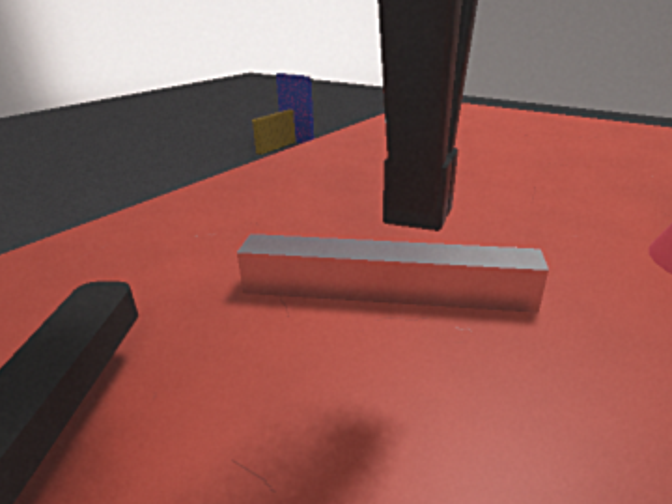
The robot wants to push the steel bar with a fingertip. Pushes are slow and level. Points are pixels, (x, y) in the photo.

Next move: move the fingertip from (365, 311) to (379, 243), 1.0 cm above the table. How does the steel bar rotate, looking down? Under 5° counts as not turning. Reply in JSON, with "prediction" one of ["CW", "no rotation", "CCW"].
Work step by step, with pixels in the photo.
In the photo, it goes mostly up.
The center of mass is at (388, 271).
The push's line passes left of the center of mass.
Pushing up, left of the center of mass, turns it clockwise.
Answer: {"prediction": "CW"}
